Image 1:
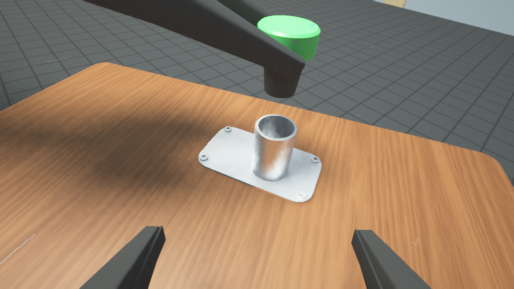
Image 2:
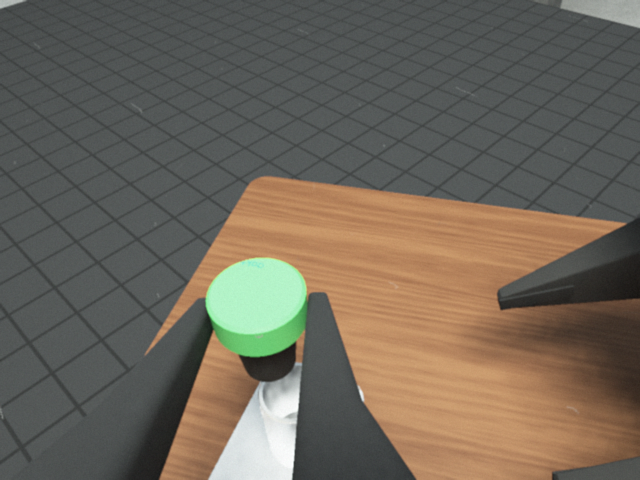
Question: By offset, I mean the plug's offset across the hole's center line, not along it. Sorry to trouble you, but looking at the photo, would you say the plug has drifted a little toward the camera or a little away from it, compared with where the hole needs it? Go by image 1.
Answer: away
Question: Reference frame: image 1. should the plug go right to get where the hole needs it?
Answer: yes
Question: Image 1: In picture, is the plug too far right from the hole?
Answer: No
